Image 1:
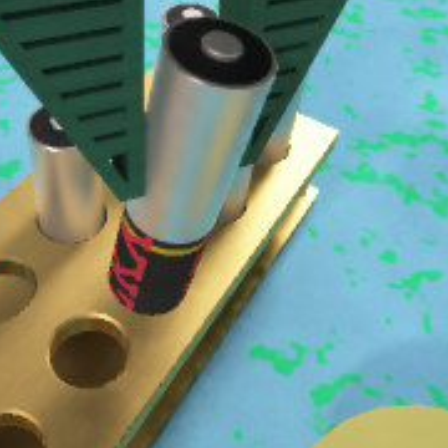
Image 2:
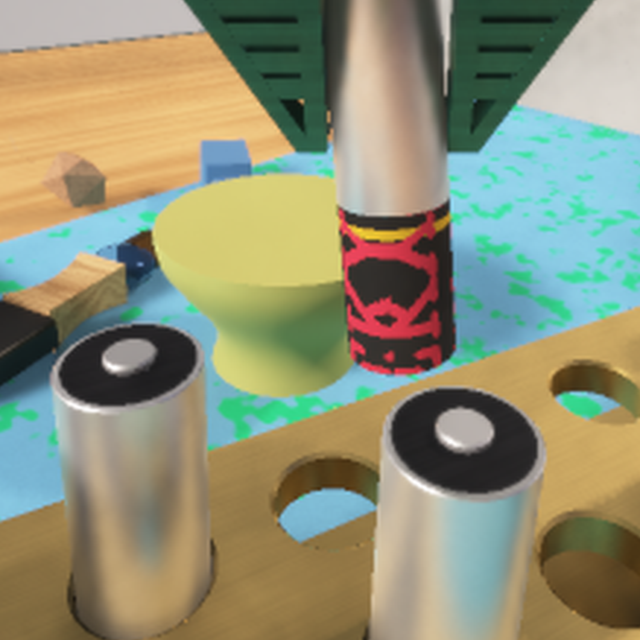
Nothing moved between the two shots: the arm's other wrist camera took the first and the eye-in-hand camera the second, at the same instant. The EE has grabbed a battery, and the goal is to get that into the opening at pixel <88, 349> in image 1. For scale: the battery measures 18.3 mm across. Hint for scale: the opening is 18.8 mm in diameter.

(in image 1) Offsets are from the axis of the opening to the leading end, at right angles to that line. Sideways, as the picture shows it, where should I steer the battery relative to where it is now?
Further left
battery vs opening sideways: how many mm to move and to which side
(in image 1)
13.8 mm, left
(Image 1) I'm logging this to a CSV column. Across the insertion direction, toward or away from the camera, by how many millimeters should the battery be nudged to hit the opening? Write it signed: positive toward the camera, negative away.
6.8
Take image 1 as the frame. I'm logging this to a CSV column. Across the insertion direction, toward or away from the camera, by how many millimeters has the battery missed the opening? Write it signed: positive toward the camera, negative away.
-6.8
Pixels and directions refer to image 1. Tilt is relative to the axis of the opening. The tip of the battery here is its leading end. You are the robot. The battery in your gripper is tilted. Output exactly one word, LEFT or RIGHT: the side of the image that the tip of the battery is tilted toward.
LEFT
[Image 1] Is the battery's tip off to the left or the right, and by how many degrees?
The left, 8°
